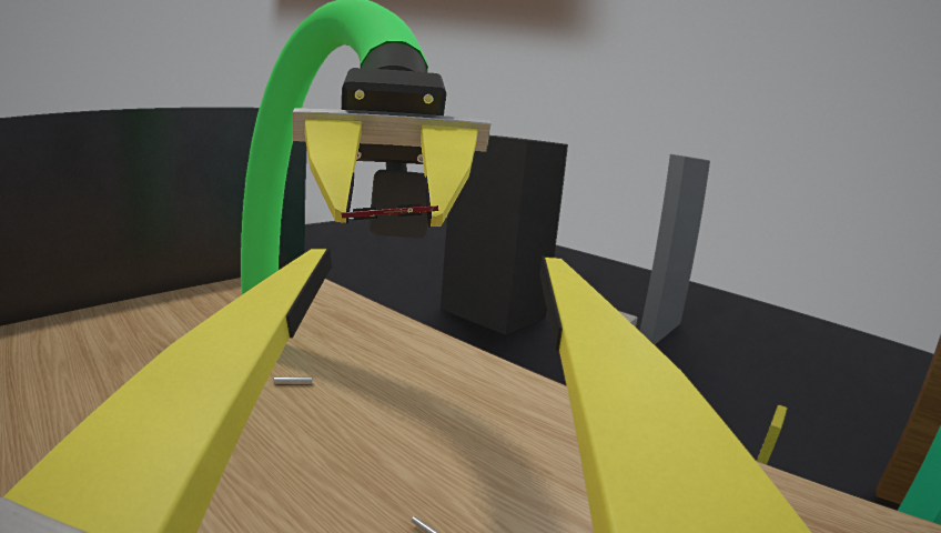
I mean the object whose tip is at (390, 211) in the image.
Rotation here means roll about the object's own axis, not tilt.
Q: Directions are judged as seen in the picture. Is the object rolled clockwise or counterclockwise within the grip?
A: Counterclockwise

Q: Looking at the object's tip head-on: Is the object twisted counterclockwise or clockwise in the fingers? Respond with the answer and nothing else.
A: Counterclockwise
